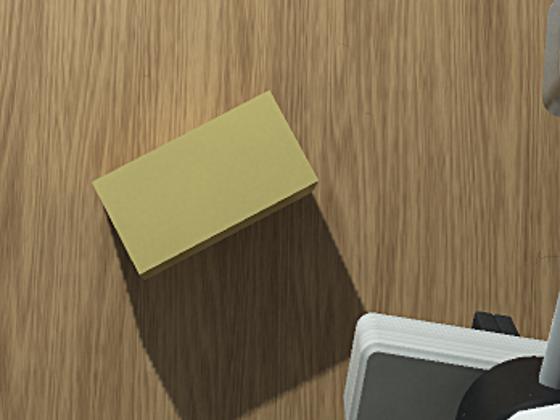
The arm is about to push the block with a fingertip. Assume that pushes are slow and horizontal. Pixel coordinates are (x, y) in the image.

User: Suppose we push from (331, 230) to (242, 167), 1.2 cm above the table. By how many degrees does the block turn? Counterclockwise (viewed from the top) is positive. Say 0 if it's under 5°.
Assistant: 30
